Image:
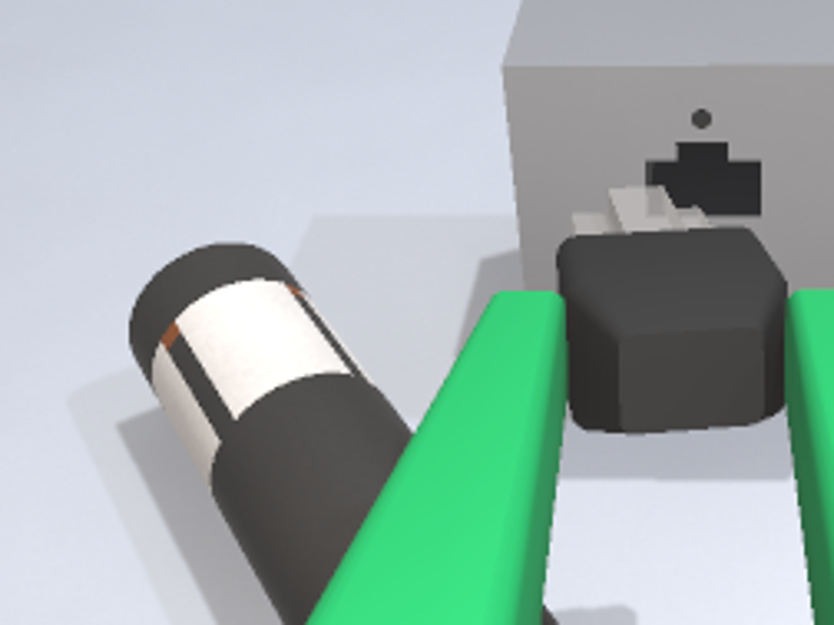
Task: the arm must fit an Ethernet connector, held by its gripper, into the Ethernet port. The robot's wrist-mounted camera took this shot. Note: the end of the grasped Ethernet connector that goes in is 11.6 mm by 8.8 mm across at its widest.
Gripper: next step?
Tilt the Ethernet connector's rear end 10° left and 19° to the far side, pivoting on its tip. Move the Ethernet connector 6.0 mm right and 5.9 mm to the far side. Then push it straight in.
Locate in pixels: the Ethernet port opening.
(703, 188)
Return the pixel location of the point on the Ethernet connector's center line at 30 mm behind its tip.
(686, 367)
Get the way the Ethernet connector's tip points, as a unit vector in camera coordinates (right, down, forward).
[-0.16, -0.24, 0.96]
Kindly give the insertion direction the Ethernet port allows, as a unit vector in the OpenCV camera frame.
[0.04, -0.53, 0.85]
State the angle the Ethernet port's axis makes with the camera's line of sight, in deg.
33°
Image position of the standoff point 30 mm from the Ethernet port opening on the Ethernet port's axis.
(692, 375)
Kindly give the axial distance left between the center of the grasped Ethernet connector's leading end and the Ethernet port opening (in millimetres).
19.5 mm
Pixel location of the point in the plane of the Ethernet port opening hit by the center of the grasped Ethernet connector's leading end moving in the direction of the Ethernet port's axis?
(649, 135)
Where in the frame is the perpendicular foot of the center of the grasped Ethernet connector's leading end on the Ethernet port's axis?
(696, 302)
